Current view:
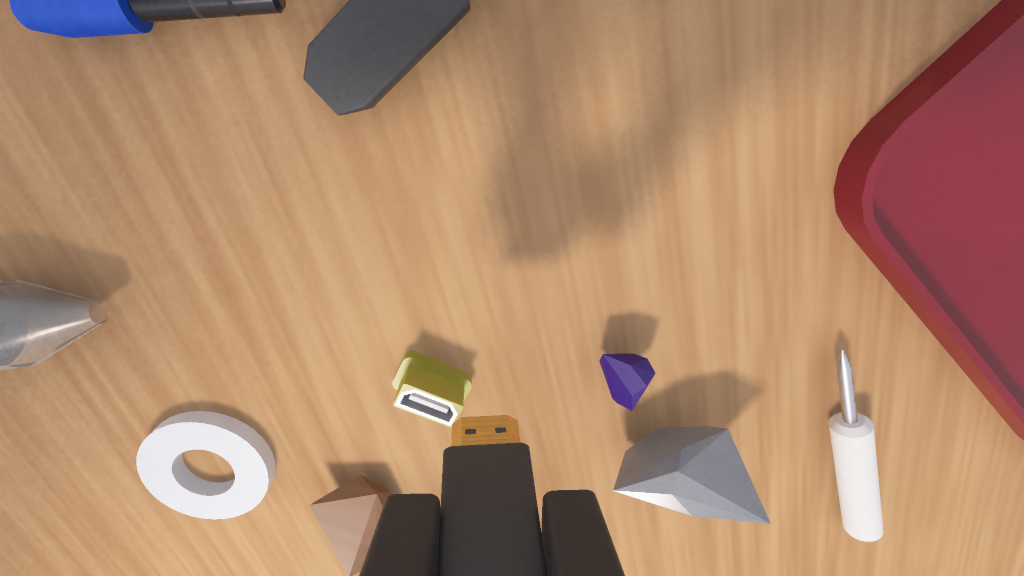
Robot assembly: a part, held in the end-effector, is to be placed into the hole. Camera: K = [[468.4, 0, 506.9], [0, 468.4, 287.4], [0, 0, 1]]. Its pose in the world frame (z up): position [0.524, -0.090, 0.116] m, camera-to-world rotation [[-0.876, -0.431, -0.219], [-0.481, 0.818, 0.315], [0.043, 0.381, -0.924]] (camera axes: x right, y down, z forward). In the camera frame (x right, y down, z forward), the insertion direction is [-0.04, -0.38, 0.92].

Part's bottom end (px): (485, 422)
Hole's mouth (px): (428, 406)
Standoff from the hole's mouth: 24 mm
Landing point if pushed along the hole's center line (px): (485, 362)
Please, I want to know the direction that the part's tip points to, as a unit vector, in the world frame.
[0.11, -0.12, -0.99]
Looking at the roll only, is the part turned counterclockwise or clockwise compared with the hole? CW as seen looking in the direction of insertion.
Counterclockwise
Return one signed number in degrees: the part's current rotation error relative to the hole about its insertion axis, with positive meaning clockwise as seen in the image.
-27
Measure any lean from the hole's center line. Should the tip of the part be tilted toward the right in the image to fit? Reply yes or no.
yes
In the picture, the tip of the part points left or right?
left
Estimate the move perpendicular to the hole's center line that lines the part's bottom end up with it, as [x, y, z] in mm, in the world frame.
[7.3, 19.2, 0.0]
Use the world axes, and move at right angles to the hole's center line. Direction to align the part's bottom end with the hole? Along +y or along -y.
+y
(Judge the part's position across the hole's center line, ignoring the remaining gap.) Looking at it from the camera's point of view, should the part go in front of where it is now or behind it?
behind
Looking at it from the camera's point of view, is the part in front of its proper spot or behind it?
front
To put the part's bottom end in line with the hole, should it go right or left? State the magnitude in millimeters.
Left, 14 mm
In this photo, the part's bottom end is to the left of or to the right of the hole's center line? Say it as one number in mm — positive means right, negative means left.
14
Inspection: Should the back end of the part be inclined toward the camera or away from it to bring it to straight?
The back end should be inclined 9° toward the camera.
